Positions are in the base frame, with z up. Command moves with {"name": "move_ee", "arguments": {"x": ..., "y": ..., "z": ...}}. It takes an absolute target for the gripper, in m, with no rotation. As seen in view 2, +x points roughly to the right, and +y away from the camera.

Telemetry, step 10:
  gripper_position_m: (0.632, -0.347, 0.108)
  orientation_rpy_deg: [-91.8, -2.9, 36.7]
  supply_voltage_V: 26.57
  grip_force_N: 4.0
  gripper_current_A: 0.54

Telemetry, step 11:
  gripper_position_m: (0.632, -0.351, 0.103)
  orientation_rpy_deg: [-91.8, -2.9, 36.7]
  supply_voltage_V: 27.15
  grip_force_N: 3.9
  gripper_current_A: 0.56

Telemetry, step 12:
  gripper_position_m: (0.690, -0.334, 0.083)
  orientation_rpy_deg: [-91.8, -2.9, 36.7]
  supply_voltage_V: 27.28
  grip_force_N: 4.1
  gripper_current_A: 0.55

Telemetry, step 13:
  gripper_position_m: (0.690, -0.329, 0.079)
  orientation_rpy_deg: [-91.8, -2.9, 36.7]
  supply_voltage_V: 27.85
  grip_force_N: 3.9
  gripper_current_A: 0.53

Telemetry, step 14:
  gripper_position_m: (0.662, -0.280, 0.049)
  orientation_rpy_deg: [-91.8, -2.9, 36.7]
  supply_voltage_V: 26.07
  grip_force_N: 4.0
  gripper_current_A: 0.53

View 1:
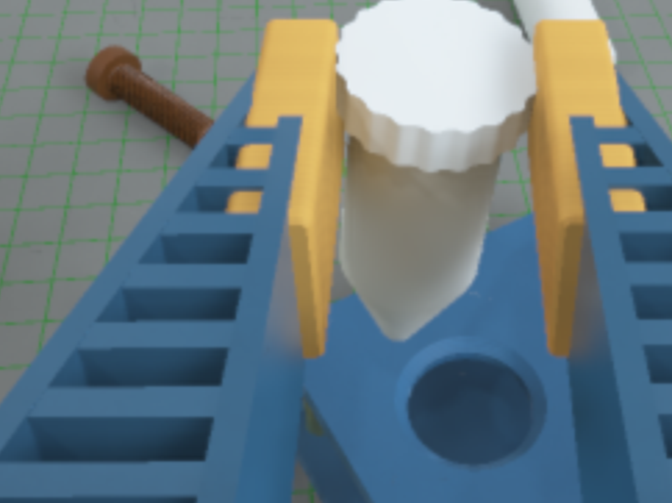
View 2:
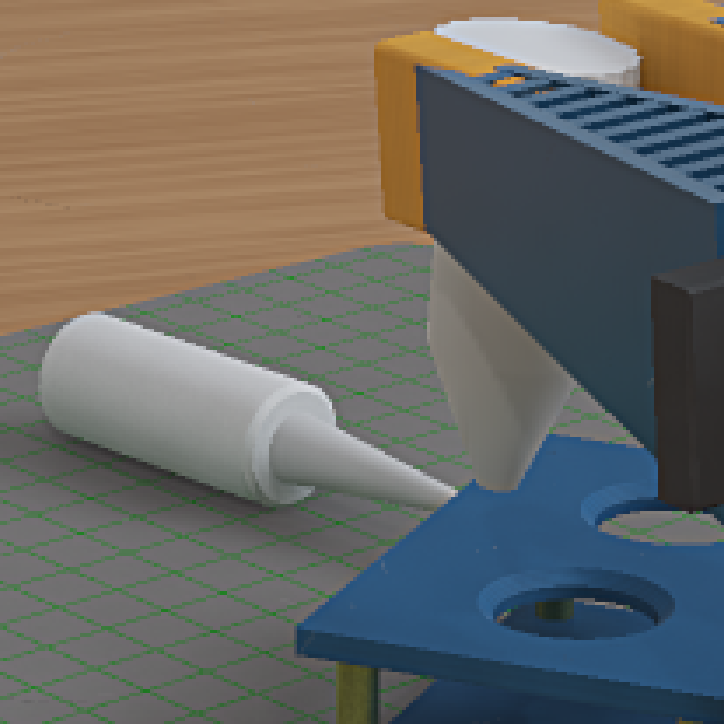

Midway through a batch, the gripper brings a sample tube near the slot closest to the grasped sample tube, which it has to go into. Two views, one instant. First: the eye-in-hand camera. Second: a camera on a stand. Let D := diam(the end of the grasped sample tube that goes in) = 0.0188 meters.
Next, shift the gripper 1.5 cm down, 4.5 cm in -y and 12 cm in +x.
{"name": "move_ee", "arguments": {"x": 0.782, "y": -0.325, "z": 0.034}}
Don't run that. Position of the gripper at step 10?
(0.632, -0.347, 0.108)
